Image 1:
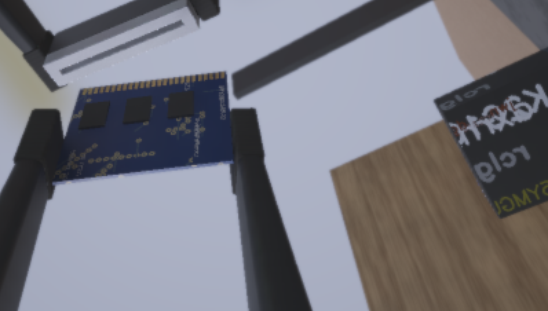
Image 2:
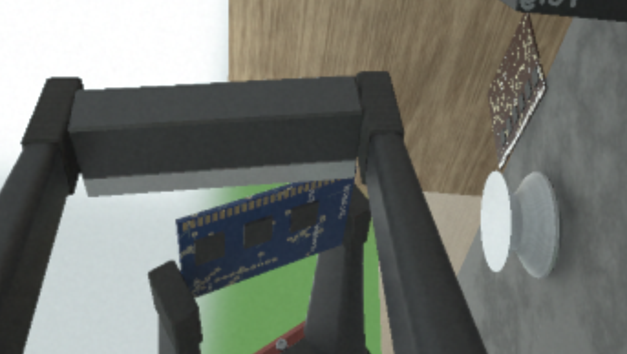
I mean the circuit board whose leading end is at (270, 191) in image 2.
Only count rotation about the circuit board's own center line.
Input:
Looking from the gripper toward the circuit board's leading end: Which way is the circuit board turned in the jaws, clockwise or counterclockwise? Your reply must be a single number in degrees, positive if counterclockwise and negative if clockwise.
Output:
10.1
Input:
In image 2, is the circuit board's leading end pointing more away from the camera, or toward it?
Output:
toward
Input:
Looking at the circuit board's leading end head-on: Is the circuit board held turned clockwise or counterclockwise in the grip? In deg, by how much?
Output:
10.1° clockwise
